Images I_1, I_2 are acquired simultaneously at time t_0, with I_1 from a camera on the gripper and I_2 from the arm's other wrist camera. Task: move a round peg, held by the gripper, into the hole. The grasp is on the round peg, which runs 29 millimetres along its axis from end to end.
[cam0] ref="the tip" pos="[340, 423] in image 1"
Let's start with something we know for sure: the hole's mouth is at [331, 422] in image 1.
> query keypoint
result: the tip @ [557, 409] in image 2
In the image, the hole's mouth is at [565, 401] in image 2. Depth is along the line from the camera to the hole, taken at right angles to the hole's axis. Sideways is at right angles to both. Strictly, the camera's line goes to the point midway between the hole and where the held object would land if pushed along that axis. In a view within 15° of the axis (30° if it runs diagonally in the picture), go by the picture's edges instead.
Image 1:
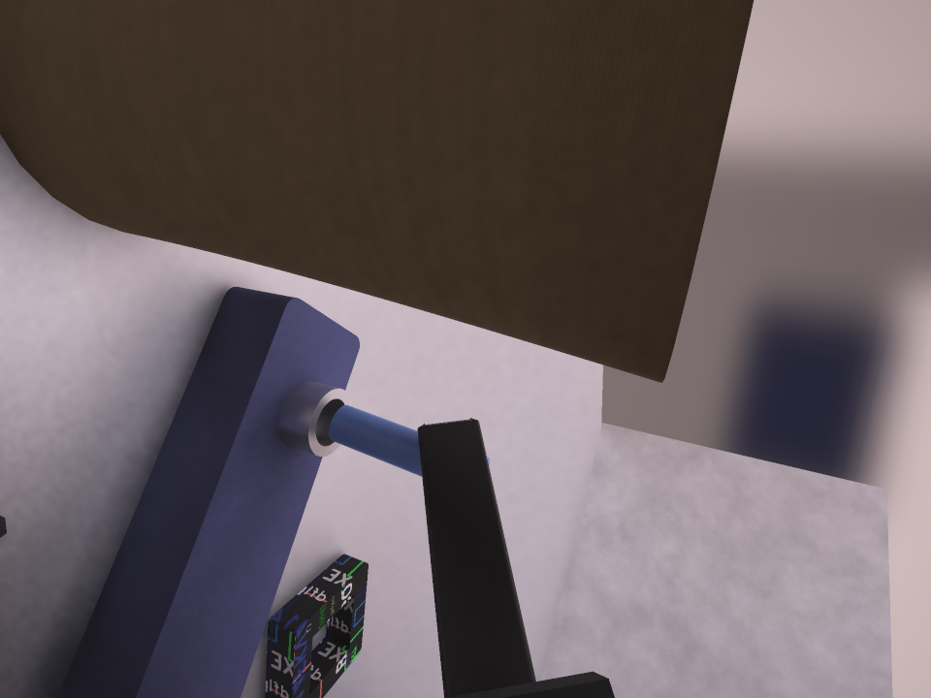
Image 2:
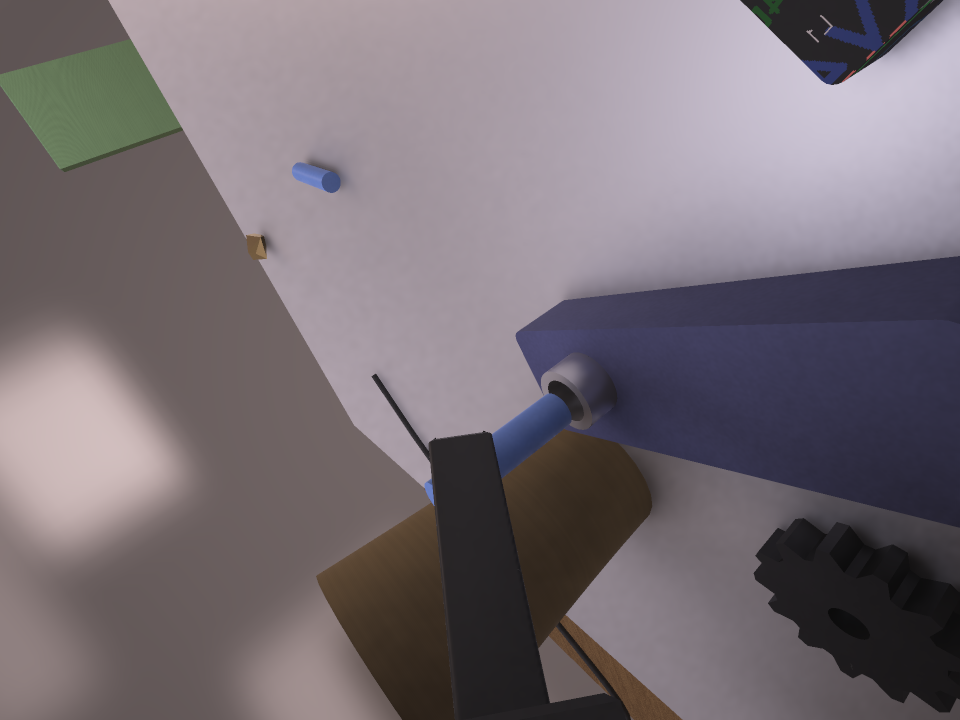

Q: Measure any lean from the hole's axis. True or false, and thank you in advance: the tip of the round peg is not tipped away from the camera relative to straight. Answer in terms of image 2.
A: False

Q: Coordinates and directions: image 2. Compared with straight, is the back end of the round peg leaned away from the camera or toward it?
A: Toward the camera
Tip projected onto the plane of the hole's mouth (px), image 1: [330, 420]
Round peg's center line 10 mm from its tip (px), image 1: [385, 440]
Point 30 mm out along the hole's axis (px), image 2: [444, 497]

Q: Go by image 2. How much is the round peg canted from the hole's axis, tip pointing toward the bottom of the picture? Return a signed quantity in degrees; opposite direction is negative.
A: 1

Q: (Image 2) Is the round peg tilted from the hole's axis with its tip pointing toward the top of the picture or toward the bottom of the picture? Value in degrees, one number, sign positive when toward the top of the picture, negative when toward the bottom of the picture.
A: -1
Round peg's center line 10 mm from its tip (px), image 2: [520, 437]

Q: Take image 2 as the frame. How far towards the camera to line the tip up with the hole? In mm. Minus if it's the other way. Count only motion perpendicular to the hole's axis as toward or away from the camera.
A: 0.6

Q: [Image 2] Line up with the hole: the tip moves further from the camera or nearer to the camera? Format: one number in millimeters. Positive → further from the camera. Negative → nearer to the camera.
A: -0.6
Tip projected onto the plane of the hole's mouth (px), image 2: [565, 403]
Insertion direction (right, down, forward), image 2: [0.76, -0.52, 0.39]

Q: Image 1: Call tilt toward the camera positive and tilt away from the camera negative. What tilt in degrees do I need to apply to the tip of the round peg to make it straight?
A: -3°

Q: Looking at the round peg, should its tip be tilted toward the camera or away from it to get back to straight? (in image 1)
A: away
